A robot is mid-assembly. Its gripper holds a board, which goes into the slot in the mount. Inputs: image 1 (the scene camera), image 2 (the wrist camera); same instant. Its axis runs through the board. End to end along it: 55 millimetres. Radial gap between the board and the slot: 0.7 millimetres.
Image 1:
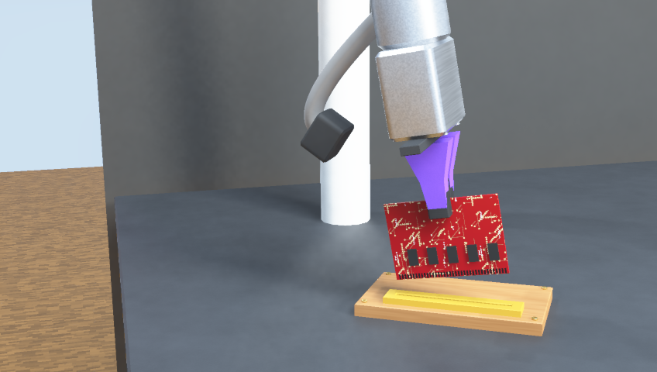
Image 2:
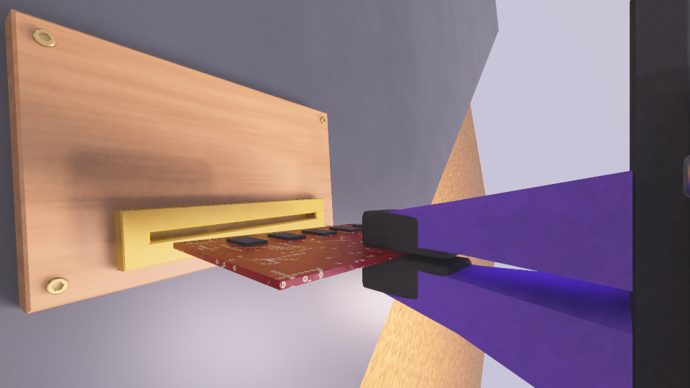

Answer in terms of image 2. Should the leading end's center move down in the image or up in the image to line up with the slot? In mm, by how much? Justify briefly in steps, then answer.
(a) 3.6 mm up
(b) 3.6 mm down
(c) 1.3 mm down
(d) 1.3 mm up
Leading end at [285, 232], slot at [255, 223]
Gap along the axis ≈ 17.7 mm
Pushed straight in, it lands at [255, 231]
Its miss has a component of 8.5 px down in the image
Scale that way ≈ 2.37 px/mm
Offset = 8.5 / 2.37 = 3.6 mm
Final answer: a
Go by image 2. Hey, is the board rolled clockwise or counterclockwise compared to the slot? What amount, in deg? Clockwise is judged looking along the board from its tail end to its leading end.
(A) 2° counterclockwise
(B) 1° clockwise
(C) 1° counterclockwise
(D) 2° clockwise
D
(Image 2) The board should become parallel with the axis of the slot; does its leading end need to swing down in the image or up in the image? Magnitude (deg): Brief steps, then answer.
Leading end at [285, 232]
30 mm back along its center line: [340, 241]
If it were straight, that would be at [349, 235]
The difference has a component of 6.1 px down in the image
At about 3.1 px/mm, that's 6.1 / 3.1 = 2.0 mm
Its tail end leans asin(2.0 / 30) = 4° that way, so its leading end points up in the image
Final answer: Down, 4°
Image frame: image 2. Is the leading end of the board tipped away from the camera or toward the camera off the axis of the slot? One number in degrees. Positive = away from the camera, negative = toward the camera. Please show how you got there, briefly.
Leading end at [285, 232]
30 mm back along its center line: [340, 241]
If it were straight, that would be at [349, 235]
The difference has a component of 8.2 px toward the camera
At about 1.72 px/mm, that's 8.2 / 1.72 = 4.8 mm
Its tail end leans asin(4.8 / 30) = 9° that way, so its leading end points away from the camera
Final answer: 9
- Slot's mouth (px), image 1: [452, 299]
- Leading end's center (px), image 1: [451, 276]
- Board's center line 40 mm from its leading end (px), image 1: [442, 220]
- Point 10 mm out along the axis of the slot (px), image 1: [452, 285]
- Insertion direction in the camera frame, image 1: [0.01, 0.98, 0.21]
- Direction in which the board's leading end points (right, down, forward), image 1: [0.18, 0.96, 0.20]
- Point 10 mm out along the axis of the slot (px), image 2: [271, 223]
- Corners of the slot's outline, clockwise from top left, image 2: [152, 232], [315, 212], [315, 218], [152, 241]
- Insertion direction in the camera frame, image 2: [-0.83, 0.05, 0.56]
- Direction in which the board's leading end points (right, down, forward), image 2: [-0.72, 0.00, 0.69]
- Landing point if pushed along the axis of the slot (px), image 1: [451, 301]
